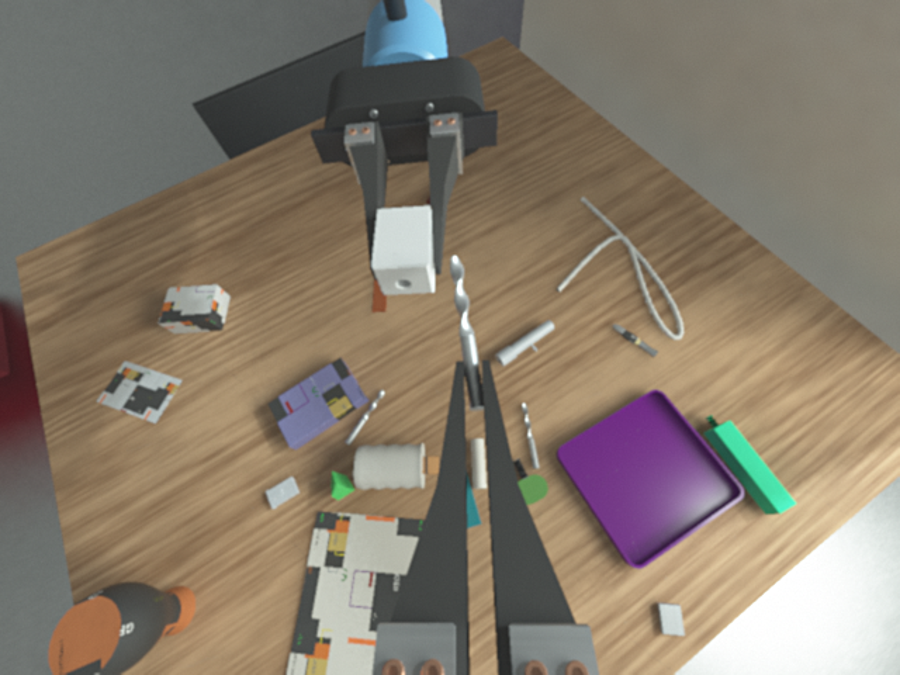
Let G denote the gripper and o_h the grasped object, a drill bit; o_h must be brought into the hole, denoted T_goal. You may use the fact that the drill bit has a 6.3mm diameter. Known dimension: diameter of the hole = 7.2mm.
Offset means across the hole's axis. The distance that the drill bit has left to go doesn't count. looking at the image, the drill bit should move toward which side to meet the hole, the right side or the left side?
the left side
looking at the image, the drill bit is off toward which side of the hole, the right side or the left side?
the right side
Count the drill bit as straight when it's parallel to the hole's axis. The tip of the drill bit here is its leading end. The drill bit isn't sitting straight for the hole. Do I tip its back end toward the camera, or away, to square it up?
Toward
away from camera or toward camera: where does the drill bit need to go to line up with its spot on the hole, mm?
away from camera, 27 mm
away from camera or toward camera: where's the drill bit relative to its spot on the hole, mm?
toward camera, 27 mm
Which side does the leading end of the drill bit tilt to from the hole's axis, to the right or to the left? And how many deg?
7 degrees left
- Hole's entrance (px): (403, 284)
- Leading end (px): (455, 259)
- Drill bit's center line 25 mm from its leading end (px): (462, 309)
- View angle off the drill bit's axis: 57 degrees
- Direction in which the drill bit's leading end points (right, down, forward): [-0.12, -0.92, 0.37]
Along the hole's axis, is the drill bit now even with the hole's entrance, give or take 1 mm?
No
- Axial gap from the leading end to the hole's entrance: 5 mm
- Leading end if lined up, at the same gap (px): (403, 292)
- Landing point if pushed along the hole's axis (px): (455, 251)
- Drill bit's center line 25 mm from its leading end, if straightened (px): (456, 306)
